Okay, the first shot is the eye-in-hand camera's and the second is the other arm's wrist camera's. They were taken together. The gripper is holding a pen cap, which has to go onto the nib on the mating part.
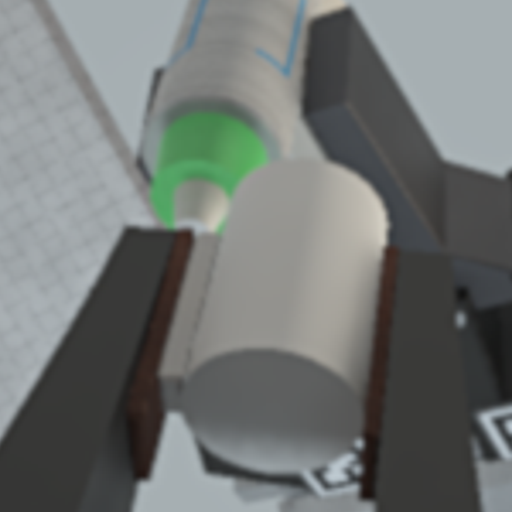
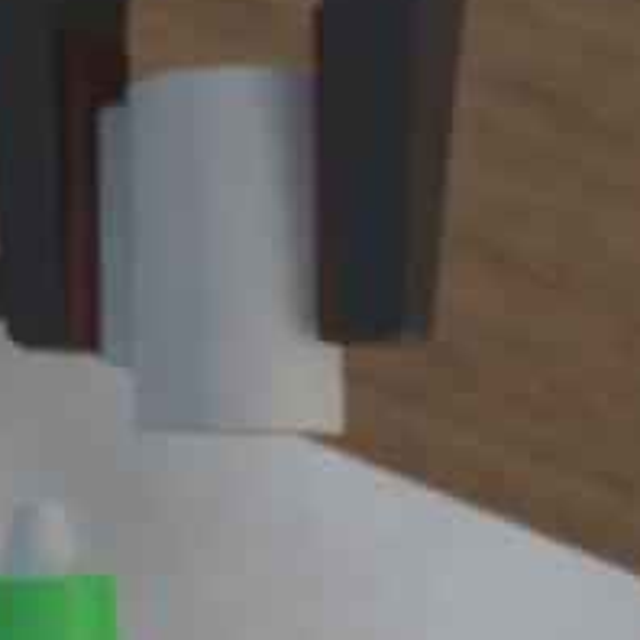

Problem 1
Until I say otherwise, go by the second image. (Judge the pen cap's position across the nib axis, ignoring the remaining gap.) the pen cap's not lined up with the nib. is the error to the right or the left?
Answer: to the right
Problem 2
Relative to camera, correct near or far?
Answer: Near
